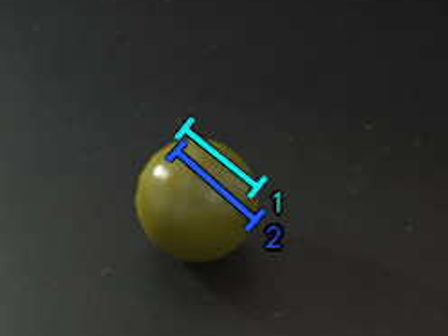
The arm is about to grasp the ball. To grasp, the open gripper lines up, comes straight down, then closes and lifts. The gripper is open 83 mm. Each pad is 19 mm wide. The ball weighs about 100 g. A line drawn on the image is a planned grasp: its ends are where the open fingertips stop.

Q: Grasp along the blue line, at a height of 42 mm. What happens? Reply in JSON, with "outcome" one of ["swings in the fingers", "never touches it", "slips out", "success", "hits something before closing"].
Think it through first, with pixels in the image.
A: Open fingertips: [176, 150] and [255, 220]
Way in: clear.
The fingers overlap it by 27 mm from their tips.
Width at the pads: 66 mm
Once gripped, the pads press on it about 10° from head-on.
Weight: about 100 g
Center of mass: [196, 199], 11 mm horizontally from the middle of where it's gripped
The pads can hold that.
Answer: {"outcome": "success"}
